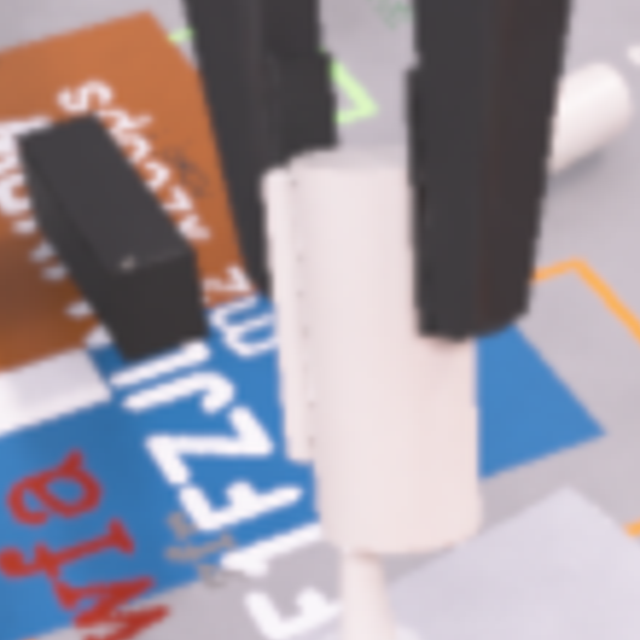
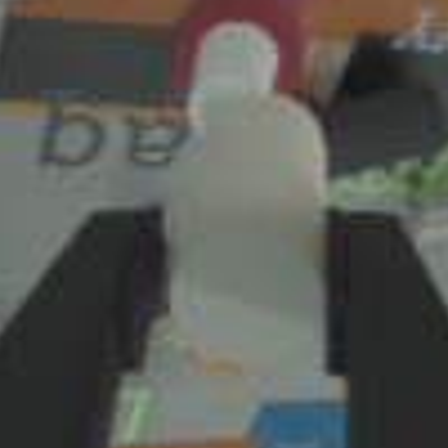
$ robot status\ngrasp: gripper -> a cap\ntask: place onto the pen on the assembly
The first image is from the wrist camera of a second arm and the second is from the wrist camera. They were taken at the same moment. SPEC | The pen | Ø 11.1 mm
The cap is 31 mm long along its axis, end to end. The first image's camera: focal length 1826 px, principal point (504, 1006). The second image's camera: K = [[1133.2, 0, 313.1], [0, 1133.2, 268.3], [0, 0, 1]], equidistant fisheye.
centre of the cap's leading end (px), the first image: (400, 529)
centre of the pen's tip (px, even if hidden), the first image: (357, 536)
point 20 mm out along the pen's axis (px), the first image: (334, 314)
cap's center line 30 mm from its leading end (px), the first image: (380, 176)
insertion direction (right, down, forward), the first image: [0.06, 0.84, 0.53]
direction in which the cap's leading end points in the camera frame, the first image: [0.02, 0.85, 0.53]
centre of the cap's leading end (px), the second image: (261, 147)
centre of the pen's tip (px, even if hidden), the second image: (219, 149)
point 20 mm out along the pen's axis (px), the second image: (201, 242)
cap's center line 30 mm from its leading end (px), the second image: (247, 293)
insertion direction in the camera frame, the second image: [0.02, -0.57, 0.82]
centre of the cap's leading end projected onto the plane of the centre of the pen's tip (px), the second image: (261, 142)
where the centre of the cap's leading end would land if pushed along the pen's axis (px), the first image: (401, 544)

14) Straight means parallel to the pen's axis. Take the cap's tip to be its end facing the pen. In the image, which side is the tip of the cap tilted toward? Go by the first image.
Left

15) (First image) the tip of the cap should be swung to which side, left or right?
right

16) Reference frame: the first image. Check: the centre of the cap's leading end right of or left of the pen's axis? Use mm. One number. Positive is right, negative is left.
4.0

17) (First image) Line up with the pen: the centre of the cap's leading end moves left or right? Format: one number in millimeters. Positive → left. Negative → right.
4.0

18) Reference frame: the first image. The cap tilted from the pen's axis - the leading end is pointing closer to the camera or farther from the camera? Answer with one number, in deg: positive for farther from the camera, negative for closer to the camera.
0

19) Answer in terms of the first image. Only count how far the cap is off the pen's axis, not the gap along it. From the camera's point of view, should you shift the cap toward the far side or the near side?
The far side

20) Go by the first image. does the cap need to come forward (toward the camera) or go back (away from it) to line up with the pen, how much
back, 3.3 mm
